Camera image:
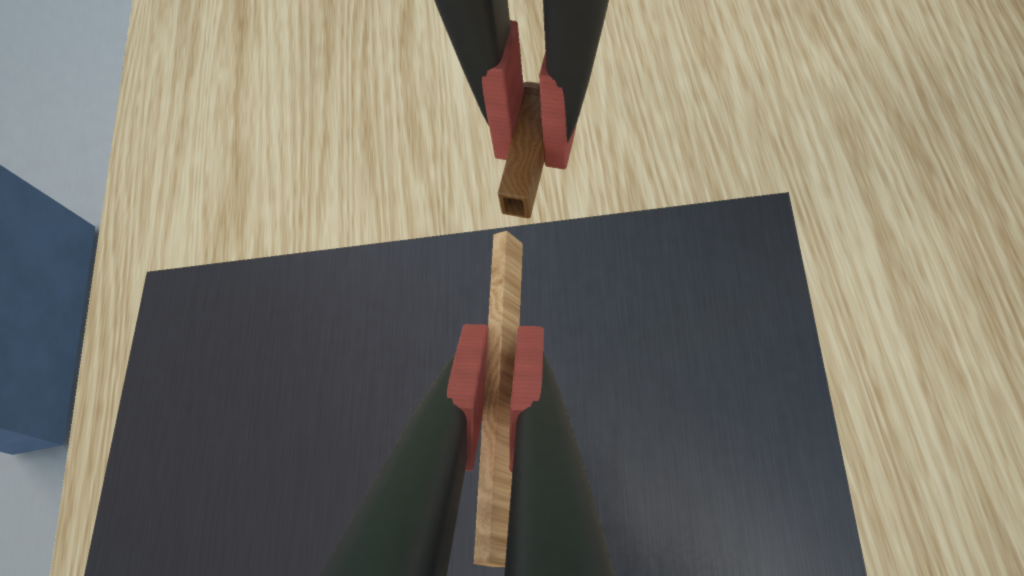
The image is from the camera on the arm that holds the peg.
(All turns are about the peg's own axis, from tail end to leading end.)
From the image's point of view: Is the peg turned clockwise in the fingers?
no
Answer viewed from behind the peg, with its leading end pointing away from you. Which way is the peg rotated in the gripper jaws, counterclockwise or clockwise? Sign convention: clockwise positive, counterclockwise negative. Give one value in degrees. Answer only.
-31
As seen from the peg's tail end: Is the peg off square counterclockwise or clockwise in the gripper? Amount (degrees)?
counterclockwise, 31°
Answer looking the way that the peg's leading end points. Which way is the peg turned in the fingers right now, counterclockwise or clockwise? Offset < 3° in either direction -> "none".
counterclockwise
